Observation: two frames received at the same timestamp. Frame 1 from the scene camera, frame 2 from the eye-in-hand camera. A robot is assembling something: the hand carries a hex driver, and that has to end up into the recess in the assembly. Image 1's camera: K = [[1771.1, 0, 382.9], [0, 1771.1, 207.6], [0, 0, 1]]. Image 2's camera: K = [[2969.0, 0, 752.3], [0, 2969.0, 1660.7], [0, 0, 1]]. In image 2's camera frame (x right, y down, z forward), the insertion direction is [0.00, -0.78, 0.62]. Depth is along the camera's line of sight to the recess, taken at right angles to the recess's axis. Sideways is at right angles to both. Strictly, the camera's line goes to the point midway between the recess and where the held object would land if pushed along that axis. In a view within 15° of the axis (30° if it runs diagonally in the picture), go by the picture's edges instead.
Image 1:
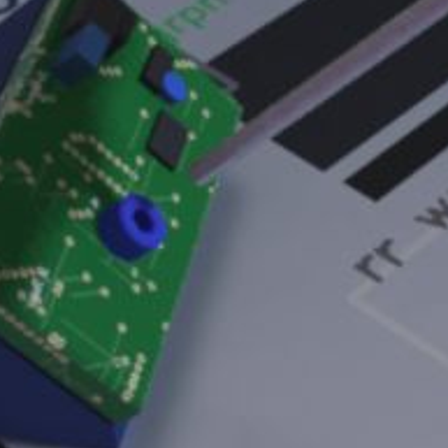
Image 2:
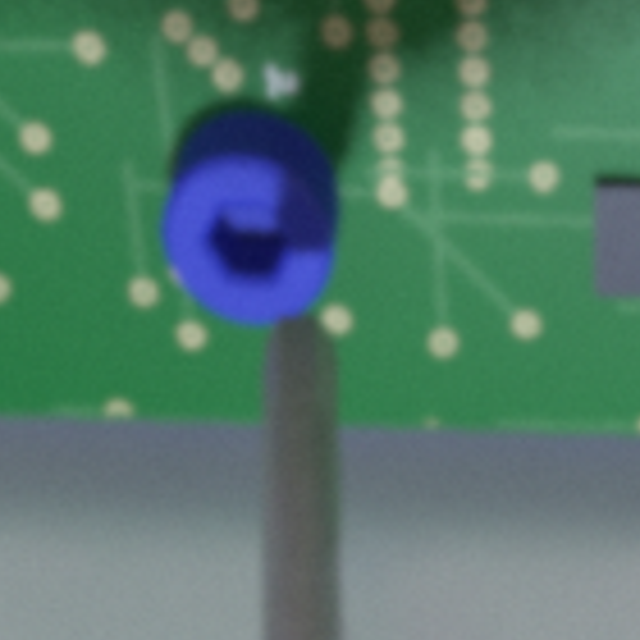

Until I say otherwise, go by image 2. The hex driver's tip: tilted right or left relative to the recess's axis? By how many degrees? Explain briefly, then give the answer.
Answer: Tip at [300, 342]
20 mm back along its center line: [302, 541]
If it were straight, that would be at [263, 540]
The difference has a component of 39.1 px right
At about 20.22 px/mm, that's 39.1 / 20.22 = 1.9 mm
Its rear end leans asin(1.9 / 20) = 5° that way, so its tip points left
So: left, 5°
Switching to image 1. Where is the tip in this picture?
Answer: [195, 176]
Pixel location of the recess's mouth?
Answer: [144, 219]
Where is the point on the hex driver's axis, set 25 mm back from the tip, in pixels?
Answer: [308, 95]
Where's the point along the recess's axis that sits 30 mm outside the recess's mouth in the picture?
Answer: [274, 137]
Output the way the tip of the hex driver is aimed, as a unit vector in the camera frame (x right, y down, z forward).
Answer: [-0.74, 0.48, 0.47]
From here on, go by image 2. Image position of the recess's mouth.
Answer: [247, 244]
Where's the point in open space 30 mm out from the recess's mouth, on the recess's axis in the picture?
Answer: [184, 529]
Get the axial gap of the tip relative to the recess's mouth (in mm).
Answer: 10.5 mm
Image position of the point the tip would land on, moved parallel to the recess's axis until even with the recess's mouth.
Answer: [317, 250]
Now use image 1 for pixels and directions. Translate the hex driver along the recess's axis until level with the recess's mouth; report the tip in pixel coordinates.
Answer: [152, 203]
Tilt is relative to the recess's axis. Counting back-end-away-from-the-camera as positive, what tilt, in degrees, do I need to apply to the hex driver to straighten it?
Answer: -5 degrees
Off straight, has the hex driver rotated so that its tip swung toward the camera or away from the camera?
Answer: Toward the camera
